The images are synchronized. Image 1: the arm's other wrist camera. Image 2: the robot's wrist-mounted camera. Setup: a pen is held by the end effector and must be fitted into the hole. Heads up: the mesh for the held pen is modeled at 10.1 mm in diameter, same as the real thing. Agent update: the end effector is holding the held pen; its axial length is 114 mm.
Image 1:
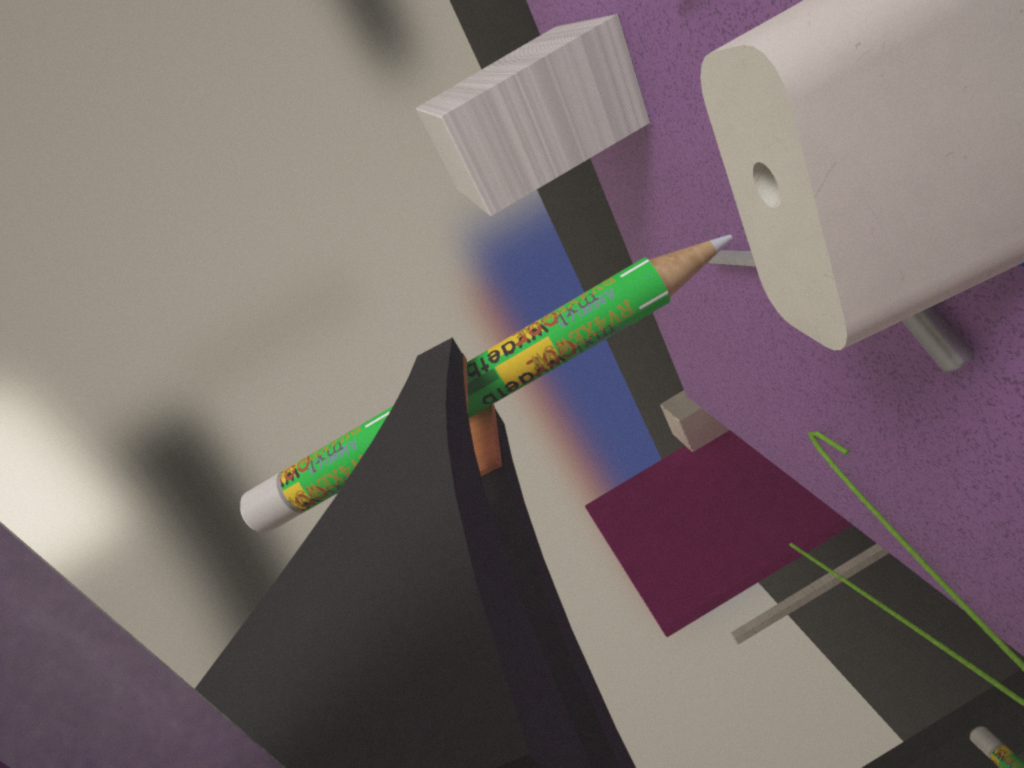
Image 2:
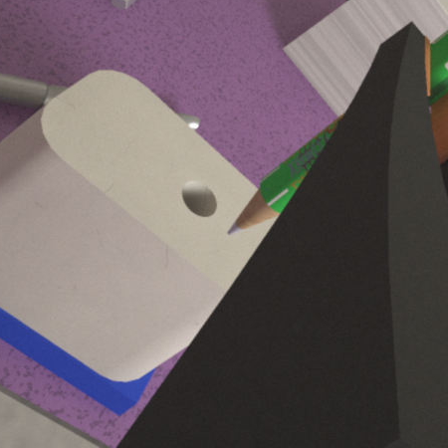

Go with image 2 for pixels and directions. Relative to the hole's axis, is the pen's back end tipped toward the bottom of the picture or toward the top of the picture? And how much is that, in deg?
up, 3°
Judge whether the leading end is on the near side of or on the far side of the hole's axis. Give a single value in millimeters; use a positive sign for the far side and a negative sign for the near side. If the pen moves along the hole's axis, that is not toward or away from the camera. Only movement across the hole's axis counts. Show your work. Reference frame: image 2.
Image 2: leading end at (229, 233), hole at (199, 198)
Image 1: leading end at (731, 236), hole at (766, 185)
Let g be the gap along the axis, d the offset away from image 2's camera, and s the offset downward in image 2
s ≈ 11.3 mm
In image 2 it looks 0.2 mm out along the axis: 0.78 g + 0.62 d - 0.03 s = 0.2
In image 1 it looks 5.6 mm across the axis (down is positive): -0.59 d - 0.81 s = 5.6
Solving: g = 20.6 mm, d = -25.0 mm
Answer: -25.0
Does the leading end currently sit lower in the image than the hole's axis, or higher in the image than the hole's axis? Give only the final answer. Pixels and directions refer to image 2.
lower
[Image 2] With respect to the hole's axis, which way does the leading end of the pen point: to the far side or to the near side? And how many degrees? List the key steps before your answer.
If it were straight, the pen would be seen about 52° from end-on
It's seen about 50° from end-on
Its back end leans 52 - 50 = 2° to the near side, so its leading end points to the far side
Answer: far side, 2°
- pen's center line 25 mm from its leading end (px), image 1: (615, 303)
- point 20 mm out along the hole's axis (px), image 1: (687, 226)
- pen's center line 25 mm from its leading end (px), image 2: (307, 172)
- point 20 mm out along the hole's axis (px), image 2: (252, 160)
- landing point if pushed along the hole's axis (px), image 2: (165, 278)
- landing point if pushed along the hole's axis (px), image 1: (833, 183)
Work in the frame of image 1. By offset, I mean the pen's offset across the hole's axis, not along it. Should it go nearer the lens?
No
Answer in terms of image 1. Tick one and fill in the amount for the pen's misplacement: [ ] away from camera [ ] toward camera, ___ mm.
Toward camera, 26.8 mm
